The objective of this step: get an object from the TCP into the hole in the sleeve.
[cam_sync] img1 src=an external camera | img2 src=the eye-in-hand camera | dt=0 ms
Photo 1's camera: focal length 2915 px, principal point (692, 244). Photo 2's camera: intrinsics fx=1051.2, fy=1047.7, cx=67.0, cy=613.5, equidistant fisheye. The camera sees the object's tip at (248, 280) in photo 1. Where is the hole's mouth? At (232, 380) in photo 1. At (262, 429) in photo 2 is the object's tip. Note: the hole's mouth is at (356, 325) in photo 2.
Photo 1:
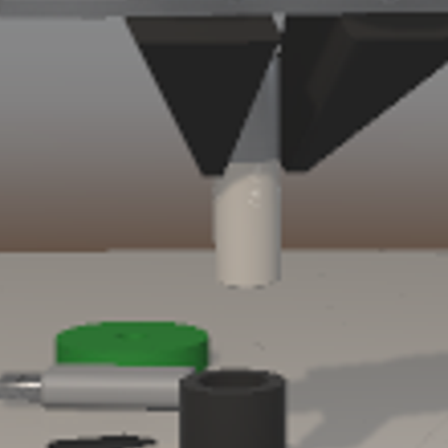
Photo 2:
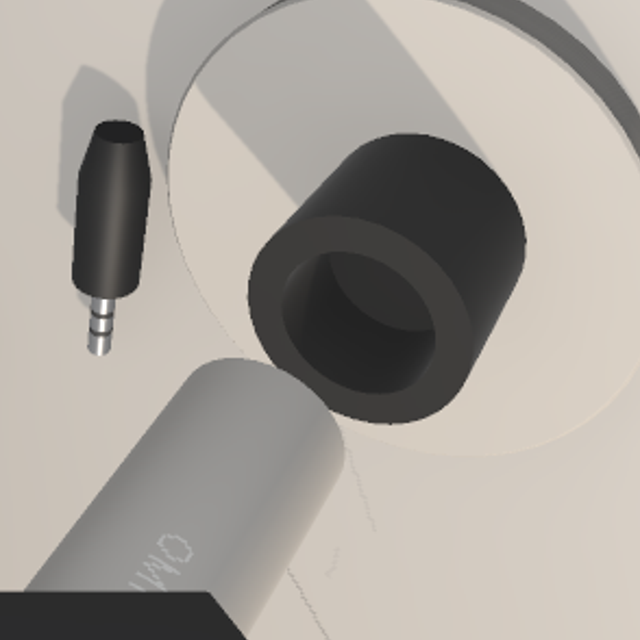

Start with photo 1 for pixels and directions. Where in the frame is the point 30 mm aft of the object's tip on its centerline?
(246, 146)

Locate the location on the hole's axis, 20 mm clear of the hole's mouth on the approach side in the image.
(232, 292)

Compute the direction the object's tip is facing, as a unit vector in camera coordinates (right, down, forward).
[-0.02, 0.98, 0.22]

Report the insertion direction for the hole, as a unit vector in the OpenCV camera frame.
[-0.02, 0.98, 0.18]

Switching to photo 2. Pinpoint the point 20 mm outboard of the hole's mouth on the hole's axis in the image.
(269, 446)

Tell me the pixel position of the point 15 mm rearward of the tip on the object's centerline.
(175, 558)

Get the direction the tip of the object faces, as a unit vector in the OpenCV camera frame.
[0.51, -0.71, 0.48]

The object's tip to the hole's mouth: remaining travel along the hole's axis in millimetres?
22 mm

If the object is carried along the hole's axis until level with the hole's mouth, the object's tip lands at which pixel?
(362, 293)

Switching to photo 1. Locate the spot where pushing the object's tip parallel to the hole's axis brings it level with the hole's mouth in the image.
(248, 379)

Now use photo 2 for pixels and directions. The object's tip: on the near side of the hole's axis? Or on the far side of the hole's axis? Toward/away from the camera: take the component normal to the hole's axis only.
Near side

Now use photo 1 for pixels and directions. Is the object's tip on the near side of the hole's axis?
No

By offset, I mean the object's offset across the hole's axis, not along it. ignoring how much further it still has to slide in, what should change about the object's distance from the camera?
make it closer
